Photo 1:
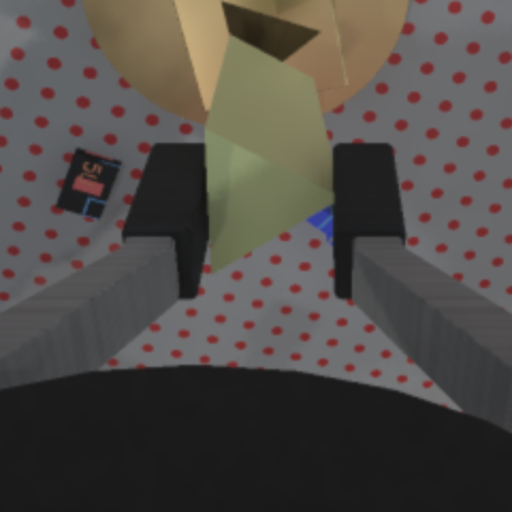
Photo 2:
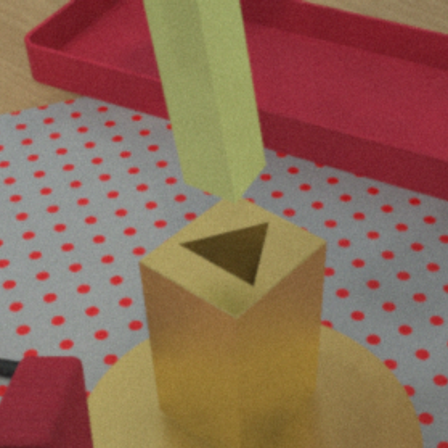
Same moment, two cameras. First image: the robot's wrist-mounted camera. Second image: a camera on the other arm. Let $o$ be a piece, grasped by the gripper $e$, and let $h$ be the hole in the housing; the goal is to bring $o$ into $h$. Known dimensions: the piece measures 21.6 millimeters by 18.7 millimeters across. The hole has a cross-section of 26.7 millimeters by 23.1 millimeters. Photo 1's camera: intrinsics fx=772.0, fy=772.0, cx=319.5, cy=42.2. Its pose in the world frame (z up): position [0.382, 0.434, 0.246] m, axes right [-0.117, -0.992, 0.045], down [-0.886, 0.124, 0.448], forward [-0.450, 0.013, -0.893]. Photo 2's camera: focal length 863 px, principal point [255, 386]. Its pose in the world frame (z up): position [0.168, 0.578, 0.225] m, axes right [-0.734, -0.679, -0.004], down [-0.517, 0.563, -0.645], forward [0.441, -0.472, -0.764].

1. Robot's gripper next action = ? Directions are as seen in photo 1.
Tilt the piece's back end 16 deg away from the viewer, pivoting on its tip. Twist it 10 deg anticlockwise, as seen from its back end. Then guide it straight in.
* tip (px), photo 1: [259, 80]
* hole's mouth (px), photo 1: [262, 42]
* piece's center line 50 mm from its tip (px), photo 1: [255, 152]
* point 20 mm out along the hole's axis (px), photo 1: [260, 80]
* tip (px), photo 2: [228, 183]
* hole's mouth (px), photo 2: [233, 250]
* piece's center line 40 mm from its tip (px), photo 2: [196, 18]
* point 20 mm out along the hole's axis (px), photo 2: [231, 189]
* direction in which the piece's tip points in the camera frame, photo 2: [0.16, 0.79, 0.59]
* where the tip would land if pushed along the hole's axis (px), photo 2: [230, 248]
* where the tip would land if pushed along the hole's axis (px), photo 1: [261, 38]

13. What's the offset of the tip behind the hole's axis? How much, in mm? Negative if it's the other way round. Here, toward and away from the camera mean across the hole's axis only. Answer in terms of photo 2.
0.7
